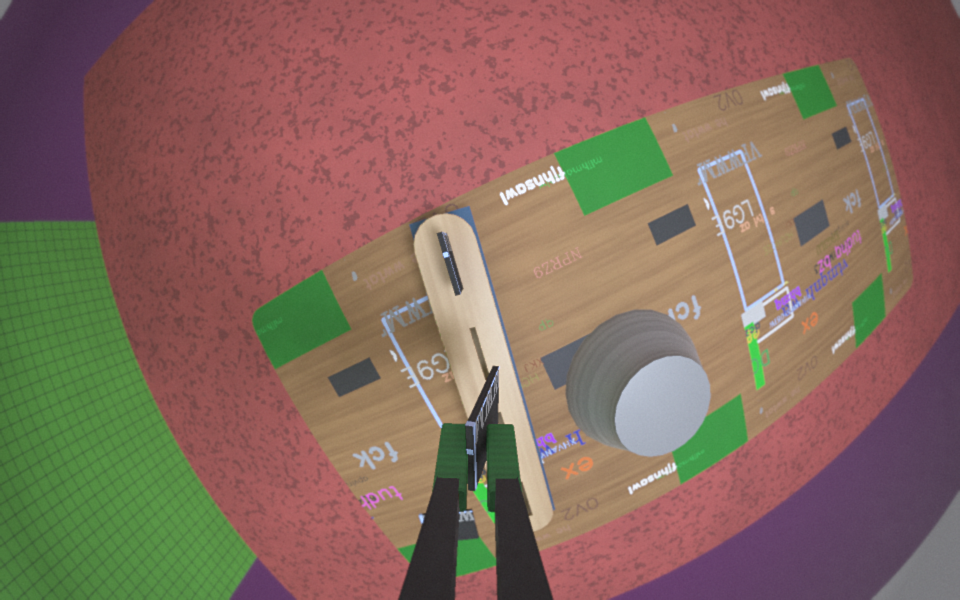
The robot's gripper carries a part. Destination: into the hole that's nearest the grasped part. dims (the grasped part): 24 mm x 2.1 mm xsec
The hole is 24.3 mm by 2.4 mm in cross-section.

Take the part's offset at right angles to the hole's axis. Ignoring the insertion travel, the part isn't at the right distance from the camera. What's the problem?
It's too far from the camera.
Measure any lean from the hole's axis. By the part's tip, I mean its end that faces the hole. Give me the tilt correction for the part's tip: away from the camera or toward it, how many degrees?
Away from the camera, 10°
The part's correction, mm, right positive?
-5 mm
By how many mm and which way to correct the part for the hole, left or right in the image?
5 mm left
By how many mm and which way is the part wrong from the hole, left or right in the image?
5 mm right
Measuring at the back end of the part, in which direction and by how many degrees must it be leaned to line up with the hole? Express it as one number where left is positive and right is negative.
-15°
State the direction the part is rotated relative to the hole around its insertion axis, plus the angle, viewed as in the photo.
clockwise, 17°
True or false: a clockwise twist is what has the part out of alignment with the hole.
True
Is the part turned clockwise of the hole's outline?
Yes.
